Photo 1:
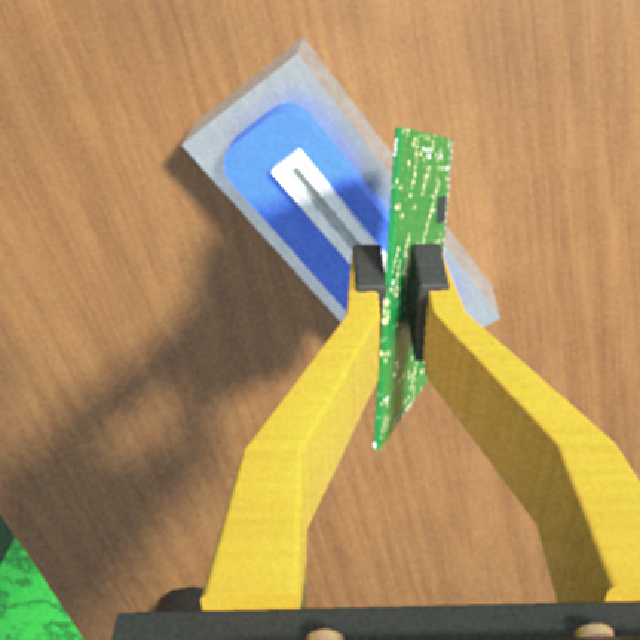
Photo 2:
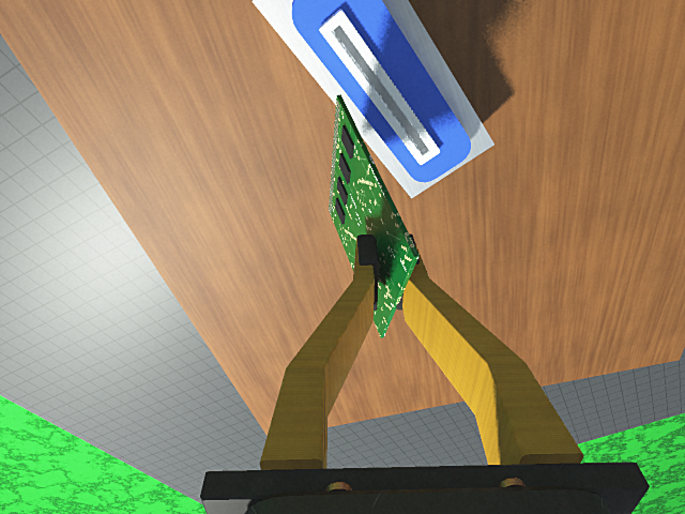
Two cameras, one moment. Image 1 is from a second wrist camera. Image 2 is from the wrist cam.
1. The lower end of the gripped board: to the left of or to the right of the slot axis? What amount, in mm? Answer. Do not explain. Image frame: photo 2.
Left, 27.9 mm

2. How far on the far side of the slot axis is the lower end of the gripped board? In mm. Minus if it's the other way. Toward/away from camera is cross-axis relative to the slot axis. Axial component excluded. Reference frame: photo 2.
7.8

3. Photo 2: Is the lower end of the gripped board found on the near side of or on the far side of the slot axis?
Far side

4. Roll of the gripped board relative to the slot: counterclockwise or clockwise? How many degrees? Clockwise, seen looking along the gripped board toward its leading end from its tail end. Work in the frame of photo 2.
Clockwise, 36.8°

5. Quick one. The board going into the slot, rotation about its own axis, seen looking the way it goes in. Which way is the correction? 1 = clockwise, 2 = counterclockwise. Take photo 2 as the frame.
2

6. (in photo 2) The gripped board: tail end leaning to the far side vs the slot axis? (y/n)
Yes

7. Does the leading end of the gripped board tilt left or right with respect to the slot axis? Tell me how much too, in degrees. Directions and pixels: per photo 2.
Left, 10.1°

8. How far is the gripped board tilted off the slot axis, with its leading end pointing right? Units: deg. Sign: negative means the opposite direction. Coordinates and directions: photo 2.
-10.1
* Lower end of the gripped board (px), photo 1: [441, 257]
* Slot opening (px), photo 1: [357, 248]
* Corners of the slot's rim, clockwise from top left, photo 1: [287, 174], [296, 167], [420, 316], [411, 321]
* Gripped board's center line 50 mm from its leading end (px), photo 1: [404, 282]
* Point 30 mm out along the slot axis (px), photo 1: [355, 295]
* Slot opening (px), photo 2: [385, 96]
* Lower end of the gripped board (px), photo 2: [333, 161]
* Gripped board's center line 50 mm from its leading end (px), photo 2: [378, 263]
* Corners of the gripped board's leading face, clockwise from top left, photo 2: [336, 97], [340, 97], [331, 207], [328, 208]
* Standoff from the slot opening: 30.9 mm
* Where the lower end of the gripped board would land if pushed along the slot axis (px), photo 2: [329, 128]
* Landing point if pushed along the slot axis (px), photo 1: [433, 212]

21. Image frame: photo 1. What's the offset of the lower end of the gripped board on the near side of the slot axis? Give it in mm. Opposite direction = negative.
11.7

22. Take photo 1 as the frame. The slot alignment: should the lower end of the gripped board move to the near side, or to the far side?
Far side
